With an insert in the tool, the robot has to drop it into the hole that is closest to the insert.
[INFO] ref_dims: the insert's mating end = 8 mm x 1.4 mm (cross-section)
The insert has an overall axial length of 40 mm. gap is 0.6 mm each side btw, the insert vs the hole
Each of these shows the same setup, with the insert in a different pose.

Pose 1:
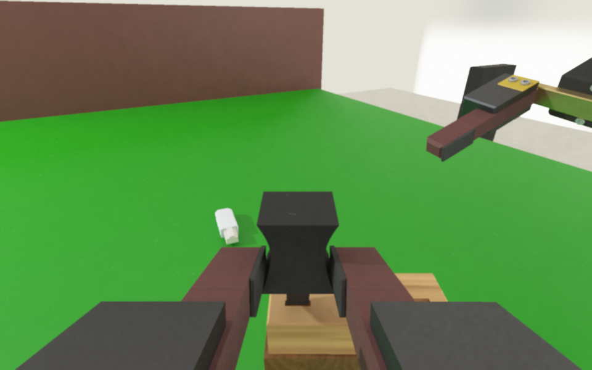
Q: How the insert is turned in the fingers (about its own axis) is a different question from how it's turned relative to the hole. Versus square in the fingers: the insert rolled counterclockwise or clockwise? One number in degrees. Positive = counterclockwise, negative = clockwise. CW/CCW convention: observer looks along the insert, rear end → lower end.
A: 0.0
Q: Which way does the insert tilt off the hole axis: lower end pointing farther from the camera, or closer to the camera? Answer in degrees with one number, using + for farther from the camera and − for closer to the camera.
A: 0.0
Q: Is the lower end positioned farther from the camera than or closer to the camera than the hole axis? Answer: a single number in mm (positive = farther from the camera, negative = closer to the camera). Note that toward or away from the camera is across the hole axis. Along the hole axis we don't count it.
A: 0.0
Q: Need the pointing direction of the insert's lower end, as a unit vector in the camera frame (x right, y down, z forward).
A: [0.00, 0.88, 0.47]

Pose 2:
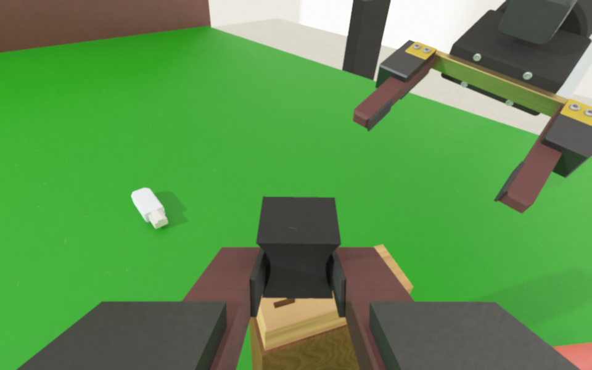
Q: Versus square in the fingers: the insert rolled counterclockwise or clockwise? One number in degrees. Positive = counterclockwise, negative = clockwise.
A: -0.3
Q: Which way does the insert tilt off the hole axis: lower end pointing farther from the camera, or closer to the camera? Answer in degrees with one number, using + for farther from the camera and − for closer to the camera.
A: 0.0
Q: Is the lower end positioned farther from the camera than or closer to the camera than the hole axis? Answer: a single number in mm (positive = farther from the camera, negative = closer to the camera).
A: -2.5
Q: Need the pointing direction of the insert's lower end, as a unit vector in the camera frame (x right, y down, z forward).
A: [-0.01, 0.79, 0.62]

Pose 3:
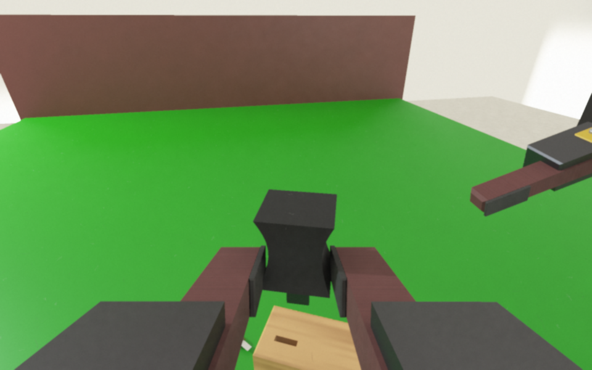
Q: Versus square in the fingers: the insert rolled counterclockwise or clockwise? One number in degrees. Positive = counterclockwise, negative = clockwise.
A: -8.7
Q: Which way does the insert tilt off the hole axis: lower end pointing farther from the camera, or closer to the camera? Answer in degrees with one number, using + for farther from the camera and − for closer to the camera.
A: 0.0
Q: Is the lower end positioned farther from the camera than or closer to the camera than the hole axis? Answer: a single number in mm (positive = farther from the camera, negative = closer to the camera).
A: -1.0
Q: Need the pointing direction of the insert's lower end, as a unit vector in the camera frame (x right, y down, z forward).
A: [0.00, 0.88, 0.47]

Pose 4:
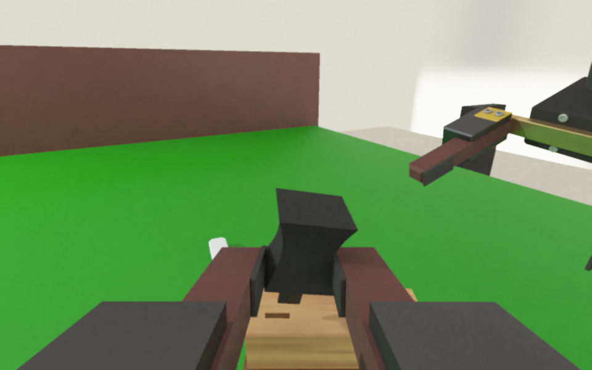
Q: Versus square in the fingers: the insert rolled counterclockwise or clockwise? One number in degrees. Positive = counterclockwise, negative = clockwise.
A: 6.8
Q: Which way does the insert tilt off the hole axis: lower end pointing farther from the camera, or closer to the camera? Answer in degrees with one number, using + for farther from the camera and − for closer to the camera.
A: 7.0
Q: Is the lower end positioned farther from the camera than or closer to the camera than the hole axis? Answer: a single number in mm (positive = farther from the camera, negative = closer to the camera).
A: -0.6
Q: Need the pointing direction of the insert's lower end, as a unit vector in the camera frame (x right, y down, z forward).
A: [-0.20, 0.87, 0.45]
